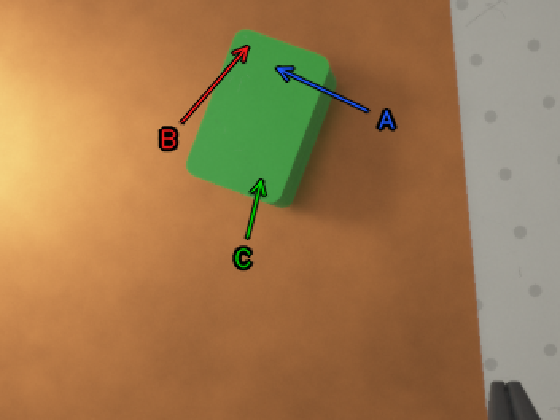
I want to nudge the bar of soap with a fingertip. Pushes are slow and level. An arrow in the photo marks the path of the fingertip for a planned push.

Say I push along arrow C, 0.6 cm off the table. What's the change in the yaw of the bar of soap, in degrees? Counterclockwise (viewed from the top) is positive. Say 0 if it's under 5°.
0
